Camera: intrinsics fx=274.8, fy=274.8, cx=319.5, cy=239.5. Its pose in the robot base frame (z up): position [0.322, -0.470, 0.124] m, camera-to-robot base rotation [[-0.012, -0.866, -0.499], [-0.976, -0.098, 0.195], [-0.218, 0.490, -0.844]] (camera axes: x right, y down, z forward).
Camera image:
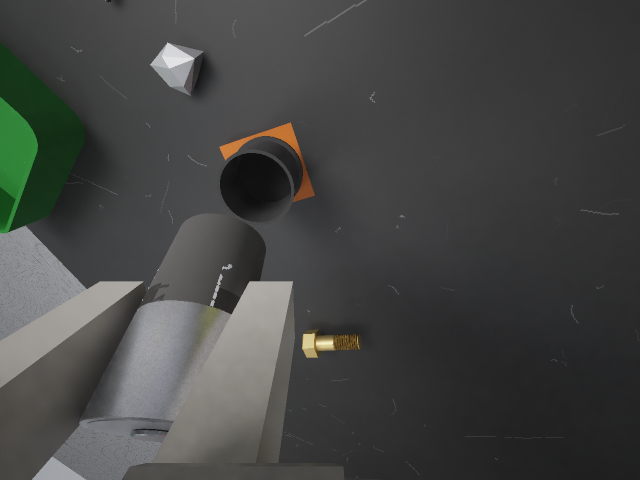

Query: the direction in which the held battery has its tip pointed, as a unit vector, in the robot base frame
[0.30, 0.18, -0.94]
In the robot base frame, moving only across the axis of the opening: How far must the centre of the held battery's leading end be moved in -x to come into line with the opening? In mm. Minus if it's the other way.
-13.0
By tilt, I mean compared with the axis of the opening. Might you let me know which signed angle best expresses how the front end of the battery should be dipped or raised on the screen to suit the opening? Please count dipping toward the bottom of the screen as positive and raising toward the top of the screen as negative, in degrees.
+21.2°
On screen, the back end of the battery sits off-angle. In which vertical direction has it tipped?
Down
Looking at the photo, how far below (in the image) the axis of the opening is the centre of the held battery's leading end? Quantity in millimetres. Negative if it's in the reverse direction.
13.1
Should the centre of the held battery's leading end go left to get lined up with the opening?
no
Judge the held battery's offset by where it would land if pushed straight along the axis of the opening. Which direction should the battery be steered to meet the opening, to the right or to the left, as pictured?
It should be steered to the right.
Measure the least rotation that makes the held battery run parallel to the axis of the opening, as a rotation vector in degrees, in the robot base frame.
[2, 21, 5]
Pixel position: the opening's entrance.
(255, 189)
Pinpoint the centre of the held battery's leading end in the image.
(223, 244)
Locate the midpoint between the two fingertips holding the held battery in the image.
(202, 308)
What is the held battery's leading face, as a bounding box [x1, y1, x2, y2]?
[179, 212, 266, 269]
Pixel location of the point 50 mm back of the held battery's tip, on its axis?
(175, 383)
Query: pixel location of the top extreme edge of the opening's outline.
(251, 152)
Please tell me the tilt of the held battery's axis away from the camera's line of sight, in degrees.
51.6°
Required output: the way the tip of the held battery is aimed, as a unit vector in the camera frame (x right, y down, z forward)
[0.02, -0.73, 0.68]
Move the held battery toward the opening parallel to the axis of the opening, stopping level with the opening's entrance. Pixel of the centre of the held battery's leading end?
(243, 215)
